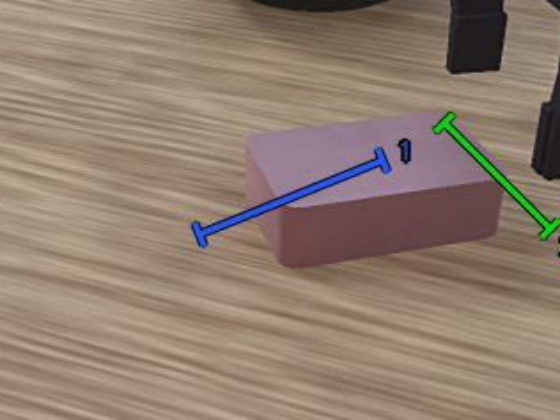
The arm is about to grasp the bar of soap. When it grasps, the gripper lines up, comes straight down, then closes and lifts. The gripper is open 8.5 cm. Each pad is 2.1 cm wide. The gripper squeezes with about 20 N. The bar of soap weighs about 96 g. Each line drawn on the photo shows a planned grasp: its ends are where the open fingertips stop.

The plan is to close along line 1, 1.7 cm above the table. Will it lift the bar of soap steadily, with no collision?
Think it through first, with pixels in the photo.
Open fingertips: (199, 234) and (382, 160)
Way in: a finger hits the bar of soap at (418, 149).
Answer: No
